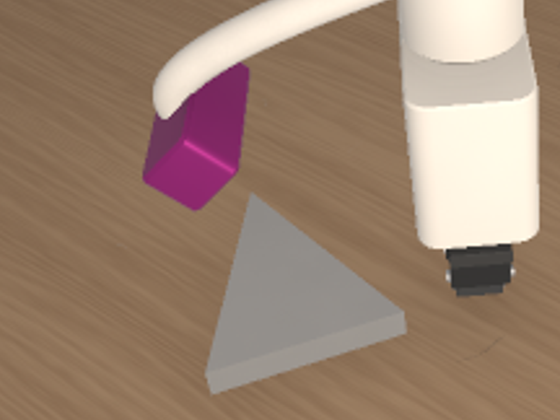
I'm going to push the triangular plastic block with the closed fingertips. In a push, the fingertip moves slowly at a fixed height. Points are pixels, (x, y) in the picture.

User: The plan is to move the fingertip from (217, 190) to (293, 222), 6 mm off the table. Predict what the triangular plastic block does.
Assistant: It slides, and turns clockwise by about 30° (seen from above).
